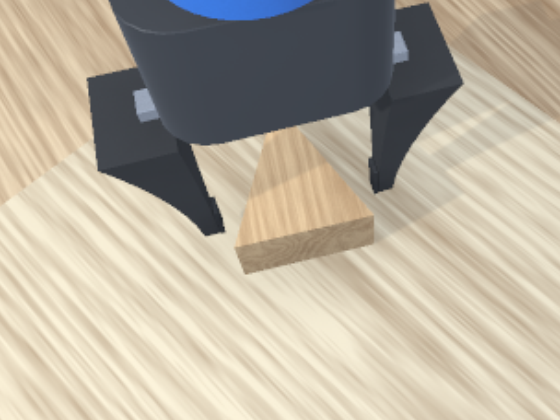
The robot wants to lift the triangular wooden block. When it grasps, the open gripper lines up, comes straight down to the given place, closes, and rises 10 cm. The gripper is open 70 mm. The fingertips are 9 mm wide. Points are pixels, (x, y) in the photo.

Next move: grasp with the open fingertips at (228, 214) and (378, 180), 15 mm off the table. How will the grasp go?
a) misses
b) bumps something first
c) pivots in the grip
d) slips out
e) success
e
